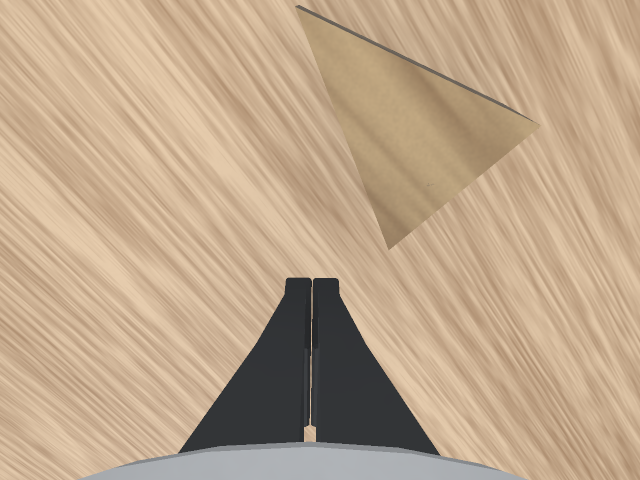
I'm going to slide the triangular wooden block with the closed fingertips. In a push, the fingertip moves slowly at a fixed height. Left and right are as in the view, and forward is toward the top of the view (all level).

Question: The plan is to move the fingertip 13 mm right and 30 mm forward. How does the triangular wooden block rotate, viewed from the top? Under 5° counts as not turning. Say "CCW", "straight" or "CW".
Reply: CCW

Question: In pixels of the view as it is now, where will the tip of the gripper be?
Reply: [382, 178]

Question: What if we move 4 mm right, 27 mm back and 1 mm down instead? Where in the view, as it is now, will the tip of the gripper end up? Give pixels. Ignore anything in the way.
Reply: [331, 408]

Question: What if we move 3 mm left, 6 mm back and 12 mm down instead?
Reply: [298, 306]
